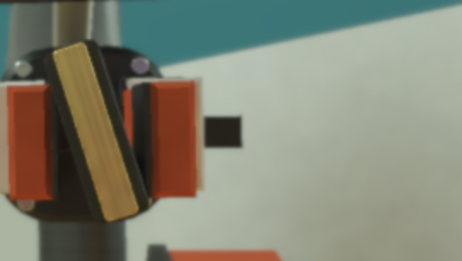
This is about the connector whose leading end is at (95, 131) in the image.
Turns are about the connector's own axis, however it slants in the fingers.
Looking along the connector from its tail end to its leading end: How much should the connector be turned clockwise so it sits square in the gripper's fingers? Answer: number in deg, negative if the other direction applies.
-16
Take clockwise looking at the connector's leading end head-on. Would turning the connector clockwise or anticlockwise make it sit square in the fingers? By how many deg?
16° clockwise
